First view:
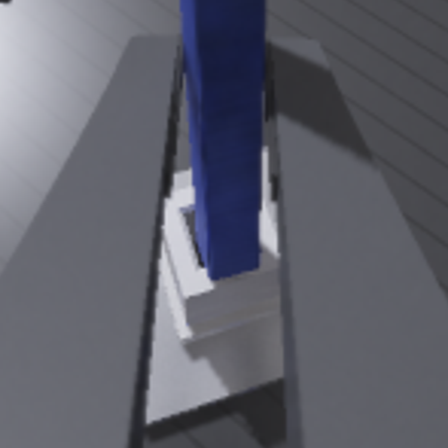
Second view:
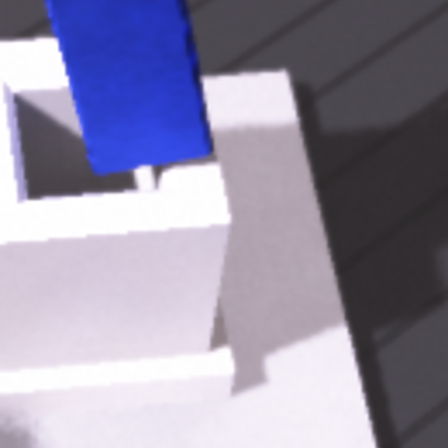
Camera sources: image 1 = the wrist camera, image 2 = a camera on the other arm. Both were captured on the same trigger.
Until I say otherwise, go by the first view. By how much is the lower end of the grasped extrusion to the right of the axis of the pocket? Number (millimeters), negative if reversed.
2
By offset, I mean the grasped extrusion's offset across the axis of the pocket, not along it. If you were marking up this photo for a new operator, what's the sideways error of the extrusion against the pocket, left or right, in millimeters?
Right, 2 mm
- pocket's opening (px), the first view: (219,230)
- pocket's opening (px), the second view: (88,132)
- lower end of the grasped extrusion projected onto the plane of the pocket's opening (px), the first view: (227,254)
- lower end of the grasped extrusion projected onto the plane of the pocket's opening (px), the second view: (145,126)
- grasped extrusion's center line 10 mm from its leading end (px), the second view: (128,41)
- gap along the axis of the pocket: 1 mm
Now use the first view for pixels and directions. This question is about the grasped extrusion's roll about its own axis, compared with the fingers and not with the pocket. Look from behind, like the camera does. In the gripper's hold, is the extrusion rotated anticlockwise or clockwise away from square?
It's rotated anticlockwise by 17 degrees.
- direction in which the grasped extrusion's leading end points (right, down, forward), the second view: [0.22, 0.59, 0.78]
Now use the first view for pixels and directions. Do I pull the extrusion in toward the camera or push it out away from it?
Push it out away from the camera, 5 mm.
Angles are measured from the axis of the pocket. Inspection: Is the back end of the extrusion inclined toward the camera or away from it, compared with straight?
The back end is inclined 12° away from the camera.
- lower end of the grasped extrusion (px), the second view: (146,117)
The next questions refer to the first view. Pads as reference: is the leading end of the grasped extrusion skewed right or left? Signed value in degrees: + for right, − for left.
2
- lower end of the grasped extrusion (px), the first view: (227,251)
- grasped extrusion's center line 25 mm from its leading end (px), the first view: (225,176)
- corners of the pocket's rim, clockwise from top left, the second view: (12,84), (145,73), (166,182), (28,193)
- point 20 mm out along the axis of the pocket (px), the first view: (220,191)
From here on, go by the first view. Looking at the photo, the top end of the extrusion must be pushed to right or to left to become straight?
right
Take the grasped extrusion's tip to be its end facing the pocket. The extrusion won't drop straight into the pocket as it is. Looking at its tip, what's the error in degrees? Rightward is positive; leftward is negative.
+2°
